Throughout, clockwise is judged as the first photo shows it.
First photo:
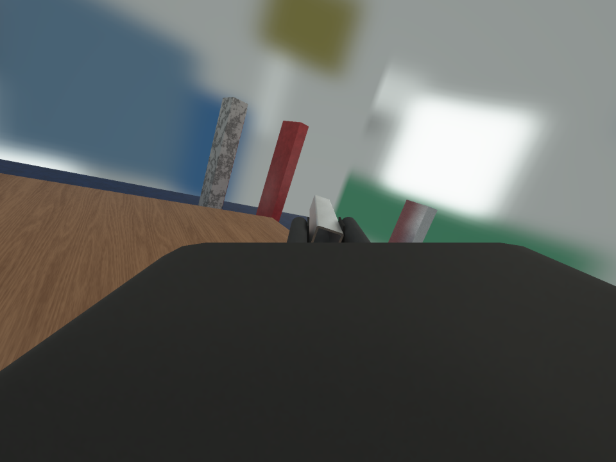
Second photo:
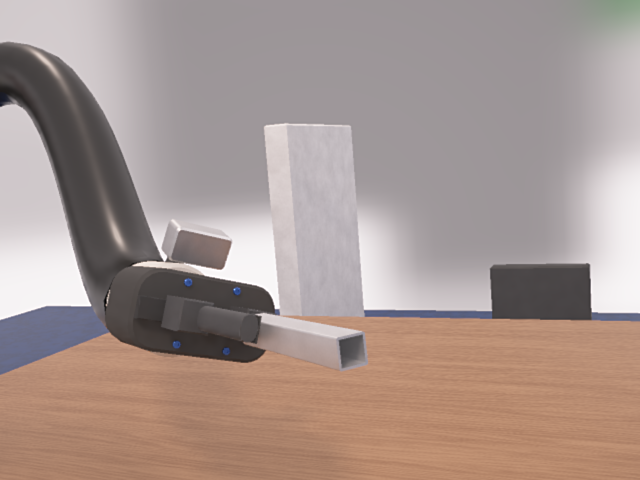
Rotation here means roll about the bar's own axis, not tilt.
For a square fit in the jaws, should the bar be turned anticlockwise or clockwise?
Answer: anticlockwise
